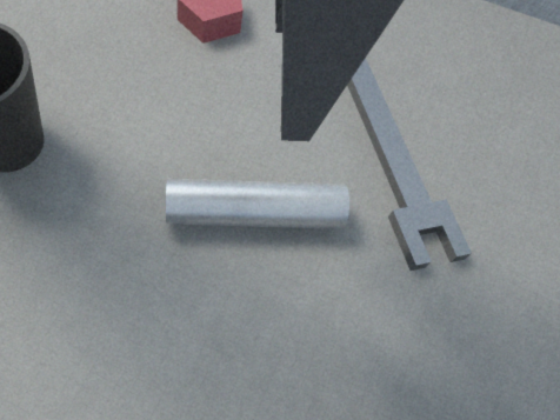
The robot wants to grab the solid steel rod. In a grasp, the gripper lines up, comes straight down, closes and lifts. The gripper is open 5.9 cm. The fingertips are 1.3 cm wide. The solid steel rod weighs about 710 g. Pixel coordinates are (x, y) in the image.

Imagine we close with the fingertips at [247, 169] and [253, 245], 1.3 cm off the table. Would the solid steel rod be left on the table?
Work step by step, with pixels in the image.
Way in: clear.
The fingers overlap it by 1.8 cm from their tips.
Width at the pads: 3.1 cm
Once gripped, the pads press on it head-on.
Weight: about 710 g
Center of mass: [255, 204], 0.3 cm horizontally from the middle of where it's gripped
The pads can hold that.
Answer: No.
